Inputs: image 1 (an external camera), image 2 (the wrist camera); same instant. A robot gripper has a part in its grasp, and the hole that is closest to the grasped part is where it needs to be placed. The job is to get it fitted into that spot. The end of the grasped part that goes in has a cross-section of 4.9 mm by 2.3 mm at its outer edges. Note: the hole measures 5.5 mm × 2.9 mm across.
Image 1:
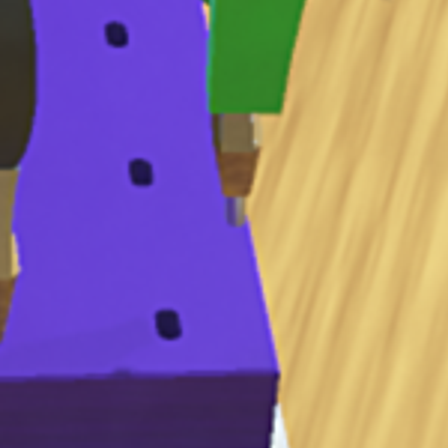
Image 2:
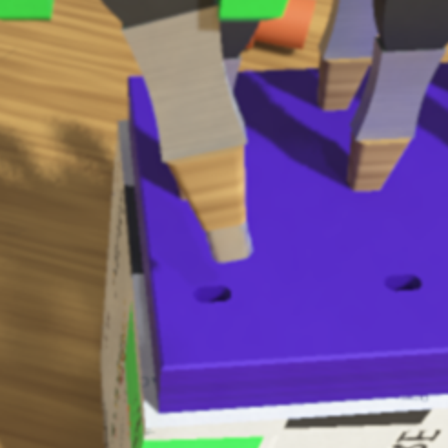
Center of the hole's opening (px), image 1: [168, 324]
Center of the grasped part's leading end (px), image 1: [235, 210]
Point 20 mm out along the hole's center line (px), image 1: [181, 184]
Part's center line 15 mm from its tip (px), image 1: [236, 129]
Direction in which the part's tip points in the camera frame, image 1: [-0.03, 0.67, 0.74]
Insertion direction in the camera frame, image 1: [-0.10, 0.84, 0.53]
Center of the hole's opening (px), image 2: [212, 294]
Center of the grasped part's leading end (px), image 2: [232, 254]
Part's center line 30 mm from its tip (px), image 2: [173, 26]
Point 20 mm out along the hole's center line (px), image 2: [226, 192]
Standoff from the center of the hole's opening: 16 mm
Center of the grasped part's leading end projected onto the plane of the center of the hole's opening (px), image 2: [220, 331]
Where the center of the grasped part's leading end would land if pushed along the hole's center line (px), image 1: [224, 321]
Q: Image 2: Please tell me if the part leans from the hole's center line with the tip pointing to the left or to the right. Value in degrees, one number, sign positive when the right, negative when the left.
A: 16.4
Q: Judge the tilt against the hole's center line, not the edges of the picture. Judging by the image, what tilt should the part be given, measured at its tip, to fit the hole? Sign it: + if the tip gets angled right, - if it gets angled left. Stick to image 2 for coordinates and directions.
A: -16.4°
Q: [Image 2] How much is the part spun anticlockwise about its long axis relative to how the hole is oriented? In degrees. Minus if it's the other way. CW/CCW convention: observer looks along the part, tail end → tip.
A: -4.3
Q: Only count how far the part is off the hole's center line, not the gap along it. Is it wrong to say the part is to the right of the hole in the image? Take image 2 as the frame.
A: No
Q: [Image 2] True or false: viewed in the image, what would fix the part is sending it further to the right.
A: False
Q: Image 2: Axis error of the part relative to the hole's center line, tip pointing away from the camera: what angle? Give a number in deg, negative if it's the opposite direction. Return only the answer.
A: -2.3
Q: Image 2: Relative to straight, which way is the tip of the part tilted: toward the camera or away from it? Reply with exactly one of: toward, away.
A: toward
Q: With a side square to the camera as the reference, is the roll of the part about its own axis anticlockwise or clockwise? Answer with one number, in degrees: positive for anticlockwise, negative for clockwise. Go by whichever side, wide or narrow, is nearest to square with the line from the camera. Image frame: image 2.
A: -5.4
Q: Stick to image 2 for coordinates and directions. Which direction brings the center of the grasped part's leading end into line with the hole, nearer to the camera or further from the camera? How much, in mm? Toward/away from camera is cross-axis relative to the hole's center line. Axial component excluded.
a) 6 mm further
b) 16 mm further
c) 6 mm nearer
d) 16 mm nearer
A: a
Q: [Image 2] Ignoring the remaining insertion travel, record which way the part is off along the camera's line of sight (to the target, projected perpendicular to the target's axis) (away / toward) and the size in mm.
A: Toward, 6 mm
